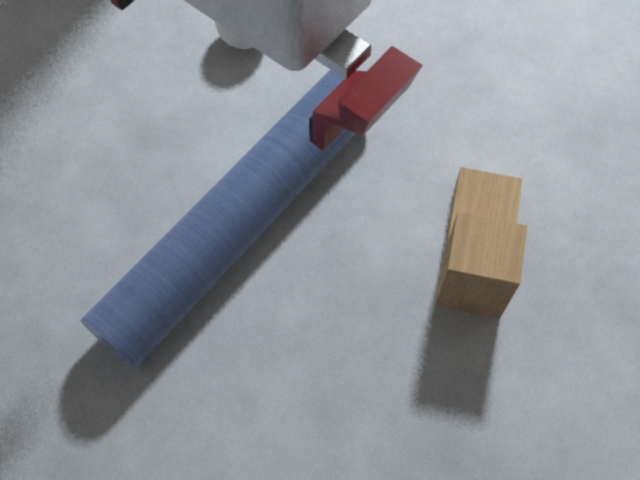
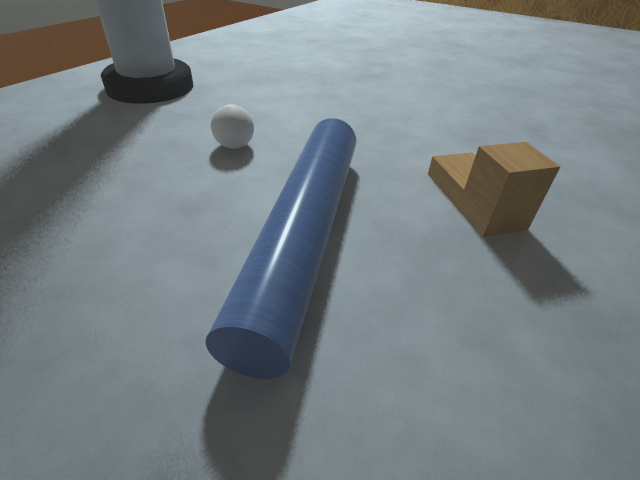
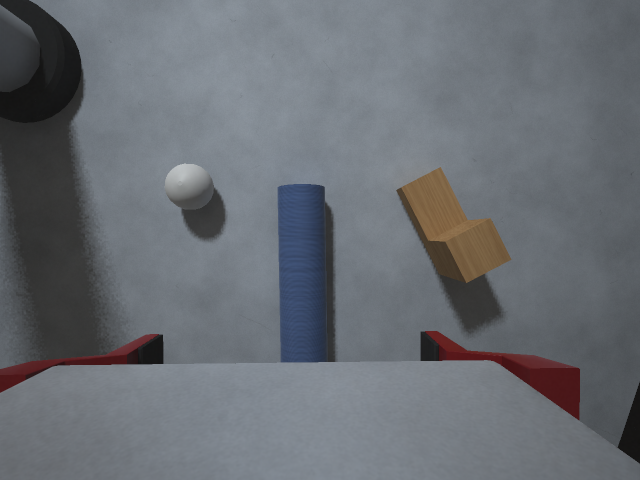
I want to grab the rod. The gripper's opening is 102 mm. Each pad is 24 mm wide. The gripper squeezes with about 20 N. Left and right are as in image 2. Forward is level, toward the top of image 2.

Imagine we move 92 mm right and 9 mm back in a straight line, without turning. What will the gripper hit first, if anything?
Nothing
